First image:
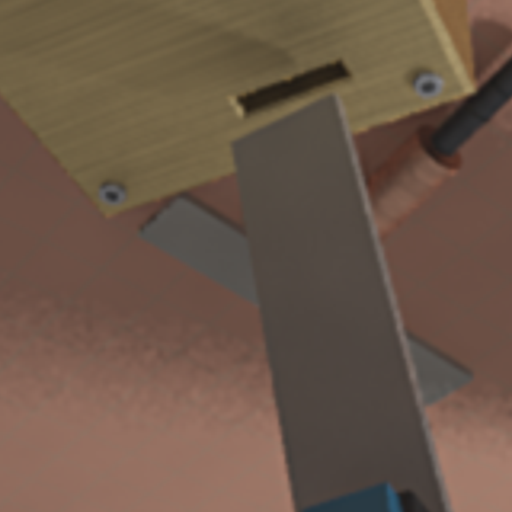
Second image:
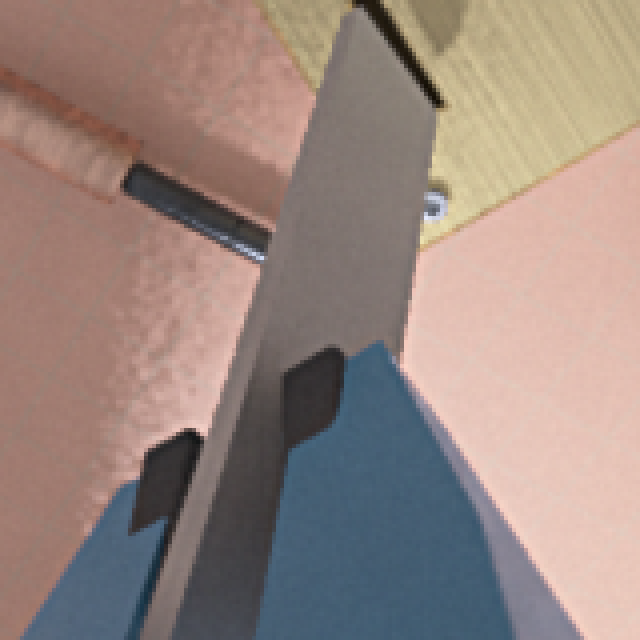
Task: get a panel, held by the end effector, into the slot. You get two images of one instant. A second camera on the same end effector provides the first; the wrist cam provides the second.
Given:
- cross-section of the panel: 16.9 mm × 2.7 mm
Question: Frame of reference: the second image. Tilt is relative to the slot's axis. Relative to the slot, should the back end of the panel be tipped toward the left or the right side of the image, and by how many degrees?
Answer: Toward the right side, 5 degrees

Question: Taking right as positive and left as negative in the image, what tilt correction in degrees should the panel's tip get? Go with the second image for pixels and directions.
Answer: -5°

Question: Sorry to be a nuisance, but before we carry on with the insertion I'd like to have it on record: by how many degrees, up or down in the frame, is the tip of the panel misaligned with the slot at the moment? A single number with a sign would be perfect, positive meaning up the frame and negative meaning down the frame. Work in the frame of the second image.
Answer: +13°

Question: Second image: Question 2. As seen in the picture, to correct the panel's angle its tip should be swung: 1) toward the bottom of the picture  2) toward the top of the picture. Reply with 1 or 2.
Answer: 1

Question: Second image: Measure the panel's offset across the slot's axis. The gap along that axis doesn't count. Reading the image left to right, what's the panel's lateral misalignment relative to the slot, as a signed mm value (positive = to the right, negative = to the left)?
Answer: -0.9 mm

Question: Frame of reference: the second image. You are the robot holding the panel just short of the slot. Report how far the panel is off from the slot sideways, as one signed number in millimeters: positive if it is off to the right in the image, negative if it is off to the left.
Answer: -0.9 mm
